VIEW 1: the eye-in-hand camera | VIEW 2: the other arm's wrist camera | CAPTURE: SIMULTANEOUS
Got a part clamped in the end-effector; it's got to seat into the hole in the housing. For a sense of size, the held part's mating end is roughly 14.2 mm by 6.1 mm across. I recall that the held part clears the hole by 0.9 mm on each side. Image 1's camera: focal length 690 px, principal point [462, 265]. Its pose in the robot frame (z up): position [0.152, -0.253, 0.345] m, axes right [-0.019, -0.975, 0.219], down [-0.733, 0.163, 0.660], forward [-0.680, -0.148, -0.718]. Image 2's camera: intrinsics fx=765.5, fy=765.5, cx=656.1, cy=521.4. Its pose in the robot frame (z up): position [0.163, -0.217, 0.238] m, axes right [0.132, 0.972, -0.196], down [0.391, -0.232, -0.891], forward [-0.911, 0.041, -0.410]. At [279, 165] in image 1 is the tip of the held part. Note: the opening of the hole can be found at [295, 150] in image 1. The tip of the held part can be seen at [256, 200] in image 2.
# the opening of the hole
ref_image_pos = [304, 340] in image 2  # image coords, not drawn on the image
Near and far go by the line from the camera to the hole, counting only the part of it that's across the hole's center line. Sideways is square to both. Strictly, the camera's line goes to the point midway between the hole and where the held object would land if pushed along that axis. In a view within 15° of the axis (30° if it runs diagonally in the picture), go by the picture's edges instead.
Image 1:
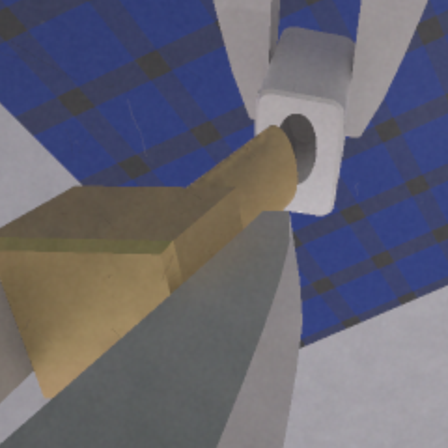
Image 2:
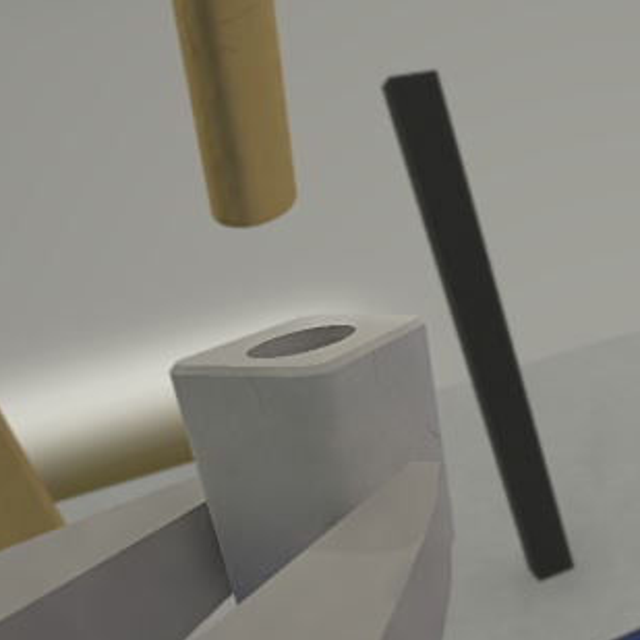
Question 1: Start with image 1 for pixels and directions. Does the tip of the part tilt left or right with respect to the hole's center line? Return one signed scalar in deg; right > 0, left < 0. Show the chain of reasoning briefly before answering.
Tip at [279, 165]
50 mm back along its center line: [115, 315]
If it were straight, that would be at [210, 399]
The difference has a component of 111.9 px left
At about 9.6 px/mm, that's 111.9 / 9.6 = 11.7 mm
Its back end leans asin(11.7 / 50) = 14° that way, so its tip points right
=> 14
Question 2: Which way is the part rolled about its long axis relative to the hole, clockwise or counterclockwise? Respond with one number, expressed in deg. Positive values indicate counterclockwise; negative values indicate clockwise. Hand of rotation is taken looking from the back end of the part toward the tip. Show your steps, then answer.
Across its tip, its midline runs from [273, 125] to [285, 203]
Matched to the hole, that would run from [283, 127] to [275, 202]
So it's rolled about 15° counterclockwise
=> 15
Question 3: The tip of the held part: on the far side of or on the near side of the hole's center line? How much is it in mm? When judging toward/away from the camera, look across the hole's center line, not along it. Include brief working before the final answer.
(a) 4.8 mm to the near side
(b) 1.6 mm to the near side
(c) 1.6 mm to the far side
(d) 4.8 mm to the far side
Image 1: tip at [279, 165], hole at [295, 150]
Image 2: tip at [256, 200], hole at [304, 340]
Let g be the gap along the axis, d the offset away from image 1's camera, and s the offset to the right in image 1
s ≈ -2.0 mm
In image 1 it looks 3.3 mm out along the axis: 0.54 g + 0.84 d + 0.01 s = 3.3
In image 2 it looks 12.4 mm out along the axis: 0.98 g + 0.14 d + 0.12 s = 12.4
Solving: g = 13.6 mm, d = -4.8 mm
=> a
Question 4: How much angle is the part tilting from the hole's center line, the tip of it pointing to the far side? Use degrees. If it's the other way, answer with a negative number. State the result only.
10
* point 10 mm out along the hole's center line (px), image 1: [287, 179]
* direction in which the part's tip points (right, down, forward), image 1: [0.11, -0.45, 0.89]
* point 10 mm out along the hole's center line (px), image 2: [282, 237]
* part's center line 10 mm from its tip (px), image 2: [236, 74]
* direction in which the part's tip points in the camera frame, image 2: [-0.17, 0.77, 0.61]
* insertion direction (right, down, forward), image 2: [0.01, 0.90, 0.43]
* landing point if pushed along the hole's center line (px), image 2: [289, 351]
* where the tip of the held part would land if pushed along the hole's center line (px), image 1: [291, 126]
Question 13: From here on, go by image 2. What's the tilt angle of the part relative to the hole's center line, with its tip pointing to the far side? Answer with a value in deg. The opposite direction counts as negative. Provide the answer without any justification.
16
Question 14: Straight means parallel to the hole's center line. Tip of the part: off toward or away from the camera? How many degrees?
Away, 16°
